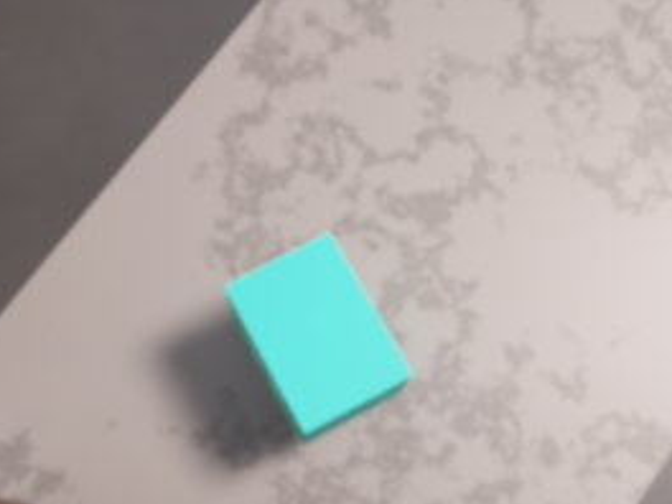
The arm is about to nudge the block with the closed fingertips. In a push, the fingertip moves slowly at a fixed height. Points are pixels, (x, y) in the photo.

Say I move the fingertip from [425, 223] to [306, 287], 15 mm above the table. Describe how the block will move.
It slides, and turns counterclockwise by about 35° (seen from above).
